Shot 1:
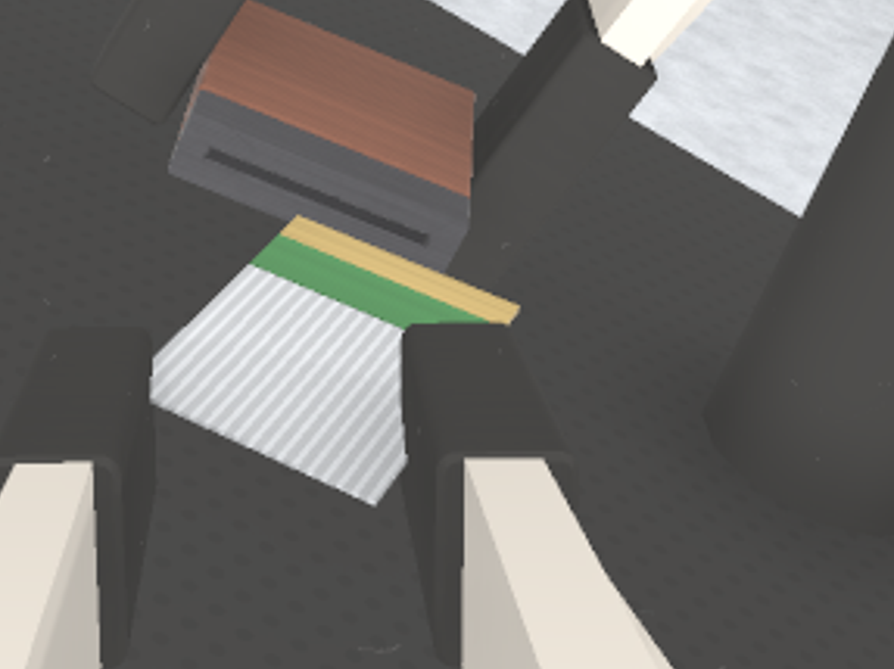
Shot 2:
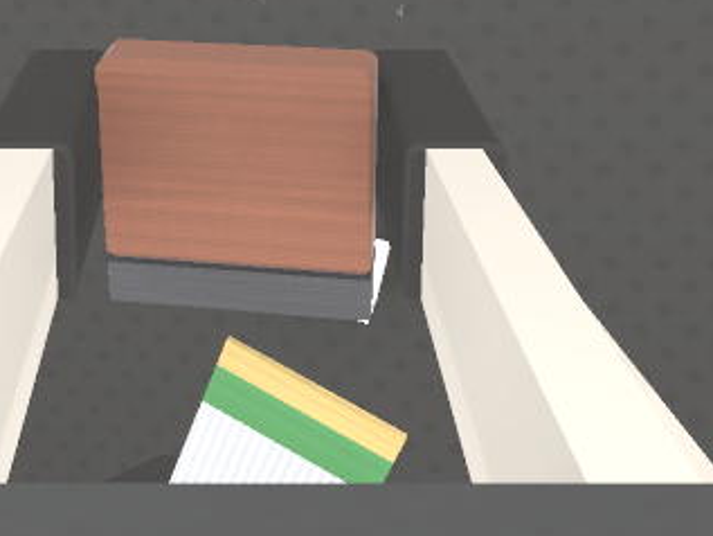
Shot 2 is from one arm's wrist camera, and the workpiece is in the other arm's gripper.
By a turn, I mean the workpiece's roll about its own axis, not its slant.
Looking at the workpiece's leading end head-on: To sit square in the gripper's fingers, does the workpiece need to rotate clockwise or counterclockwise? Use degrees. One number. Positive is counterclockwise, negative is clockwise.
-11

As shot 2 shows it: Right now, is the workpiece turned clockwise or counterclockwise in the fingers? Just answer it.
Counterclockwise

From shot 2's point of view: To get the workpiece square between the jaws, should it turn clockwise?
Yes
